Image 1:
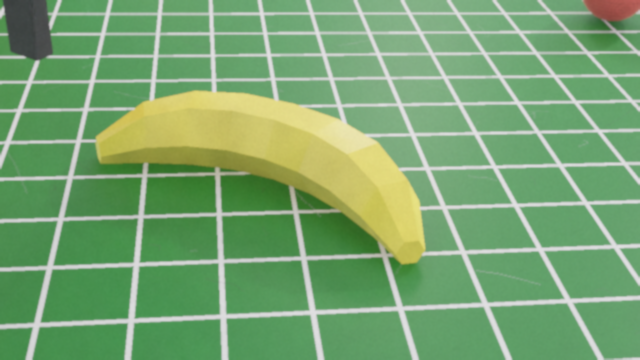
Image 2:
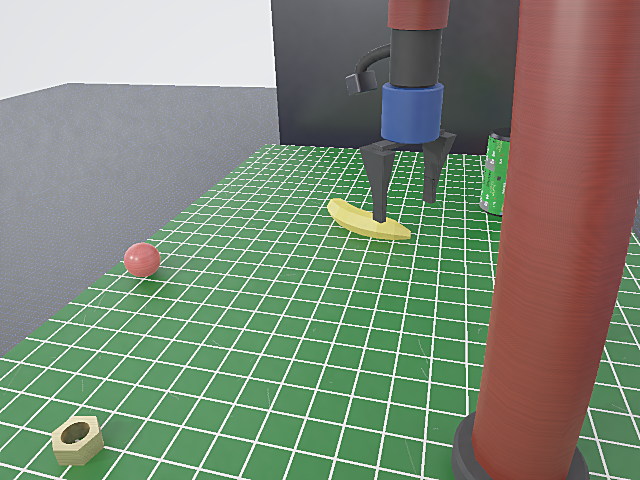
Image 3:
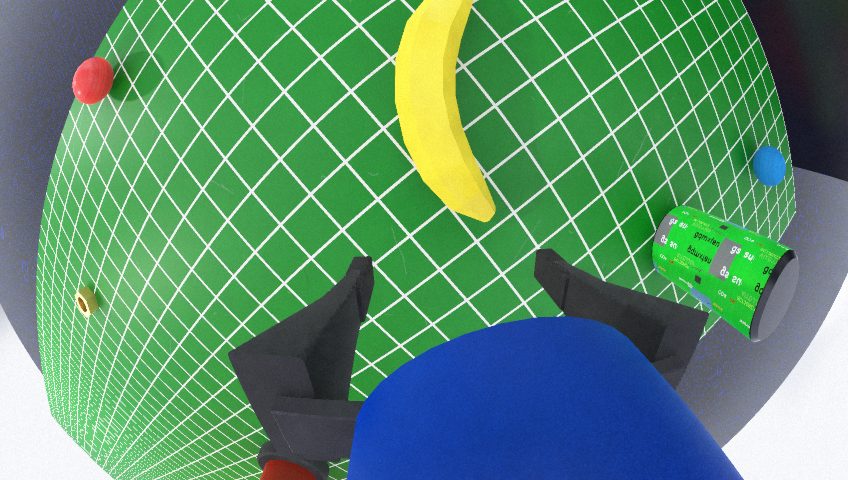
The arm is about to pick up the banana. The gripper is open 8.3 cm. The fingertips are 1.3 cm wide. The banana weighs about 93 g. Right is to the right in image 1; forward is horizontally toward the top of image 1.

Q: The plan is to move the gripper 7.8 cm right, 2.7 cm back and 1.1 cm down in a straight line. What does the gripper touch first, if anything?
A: Nothing
